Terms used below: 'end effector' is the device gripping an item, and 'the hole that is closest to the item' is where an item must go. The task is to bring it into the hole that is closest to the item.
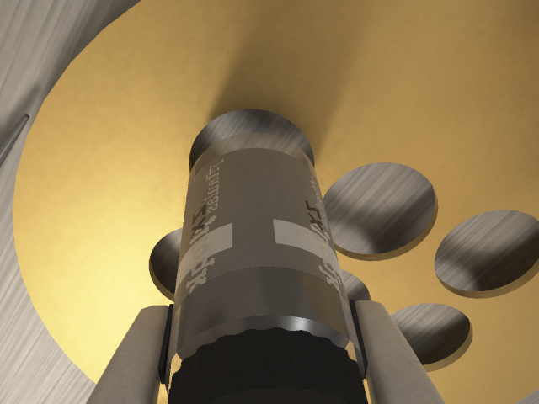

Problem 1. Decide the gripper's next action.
Tilt the item's tail end 3.8° left and 2.9° closer to the camera, pivoting on its leading end. Shift the item 0.7 mm left and 1.1 mm closer to the camera. Then push it straight in.
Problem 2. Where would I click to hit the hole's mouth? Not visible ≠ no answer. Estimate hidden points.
(251, 167)
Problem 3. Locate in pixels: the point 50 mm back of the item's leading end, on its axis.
(260, 305)
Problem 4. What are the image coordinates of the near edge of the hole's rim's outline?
(254, 109)
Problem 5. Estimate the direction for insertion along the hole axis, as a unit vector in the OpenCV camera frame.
[0.00, -0.53, 0.84]
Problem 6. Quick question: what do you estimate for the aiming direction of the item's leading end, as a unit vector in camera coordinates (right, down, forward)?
[-0.06, -0.58, 0.81]
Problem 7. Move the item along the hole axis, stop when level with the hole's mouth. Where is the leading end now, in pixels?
(253, 170)
